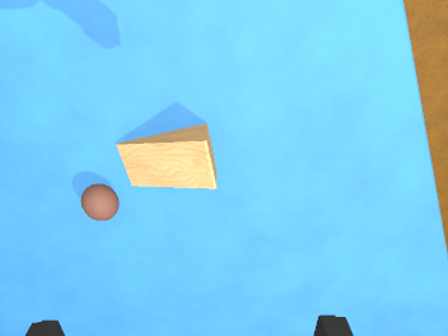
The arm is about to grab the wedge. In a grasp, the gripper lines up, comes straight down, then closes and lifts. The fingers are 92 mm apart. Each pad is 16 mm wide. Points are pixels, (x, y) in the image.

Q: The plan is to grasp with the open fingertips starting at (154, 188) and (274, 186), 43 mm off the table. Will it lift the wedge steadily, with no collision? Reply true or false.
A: false
